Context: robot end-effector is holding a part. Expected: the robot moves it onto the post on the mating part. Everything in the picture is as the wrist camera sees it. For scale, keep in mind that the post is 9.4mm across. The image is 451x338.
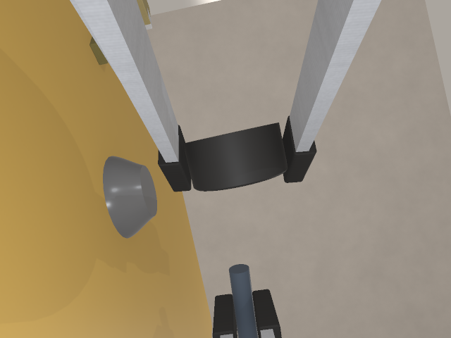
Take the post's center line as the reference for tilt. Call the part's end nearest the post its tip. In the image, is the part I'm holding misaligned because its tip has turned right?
Yes

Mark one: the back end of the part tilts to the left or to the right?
left

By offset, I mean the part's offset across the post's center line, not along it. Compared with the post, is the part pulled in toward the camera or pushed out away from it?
Pulled in

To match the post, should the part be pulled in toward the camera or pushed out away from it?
Pushed out

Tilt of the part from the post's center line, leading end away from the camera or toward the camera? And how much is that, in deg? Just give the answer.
0 degrees

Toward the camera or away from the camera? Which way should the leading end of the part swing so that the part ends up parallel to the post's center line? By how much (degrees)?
0 degrees
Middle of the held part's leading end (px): (240, 178)
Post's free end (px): (238, 268)
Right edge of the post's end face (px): (249, 267)
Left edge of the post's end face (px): (228, 269)
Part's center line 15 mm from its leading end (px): (233, 143)
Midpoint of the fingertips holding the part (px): (236, 169)
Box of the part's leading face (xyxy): [194, 166, 288, 191]
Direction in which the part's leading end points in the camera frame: [0.21, 0.97, 0.12]
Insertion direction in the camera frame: [0.13, 0.98, 0.12]
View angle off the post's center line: 65 degrees
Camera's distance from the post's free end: 14.7 cm
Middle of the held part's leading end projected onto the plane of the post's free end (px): (252, 273)
